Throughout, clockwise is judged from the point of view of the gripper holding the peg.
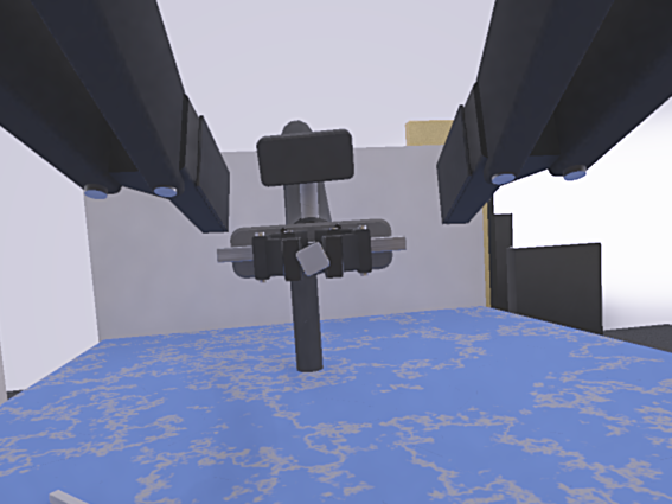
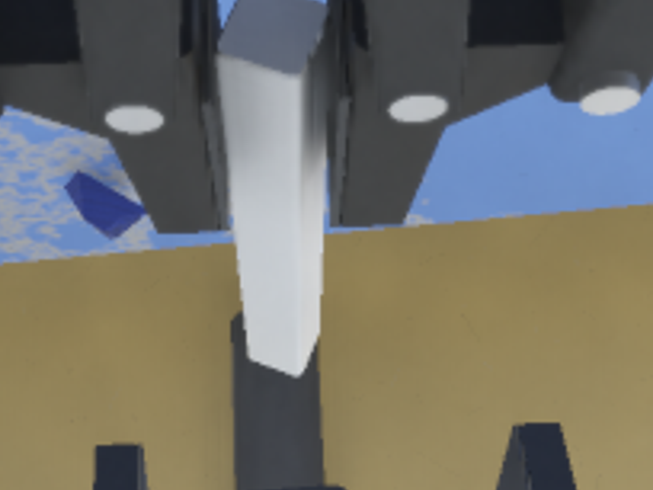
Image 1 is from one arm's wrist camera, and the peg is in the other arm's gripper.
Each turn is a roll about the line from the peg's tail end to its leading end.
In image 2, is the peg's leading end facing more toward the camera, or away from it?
away
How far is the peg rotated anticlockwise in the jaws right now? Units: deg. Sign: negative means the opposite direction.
-23
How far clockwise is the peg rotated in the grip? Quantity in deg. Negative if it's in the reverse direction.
23
